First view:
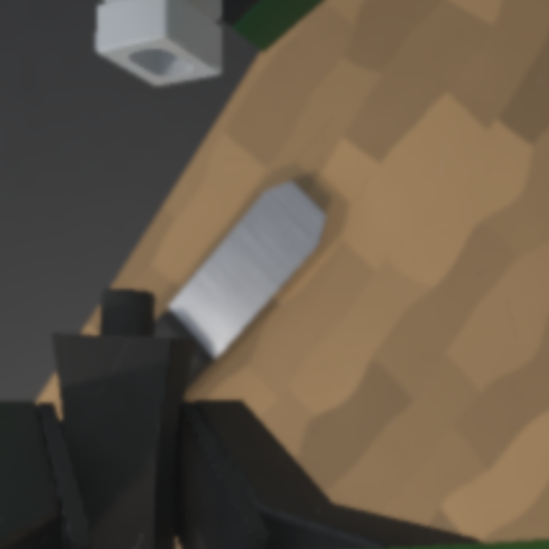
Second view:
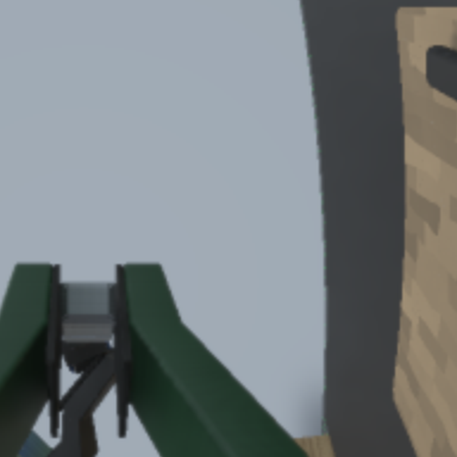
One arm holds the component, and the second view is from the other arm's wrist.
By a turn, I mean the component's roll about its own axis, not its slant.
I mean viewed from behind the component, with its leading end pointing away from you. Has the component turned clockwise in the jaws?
no

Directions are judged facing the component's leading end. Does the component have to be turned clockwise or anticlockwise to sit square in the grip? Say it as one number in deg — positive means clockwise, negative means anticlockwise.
-25
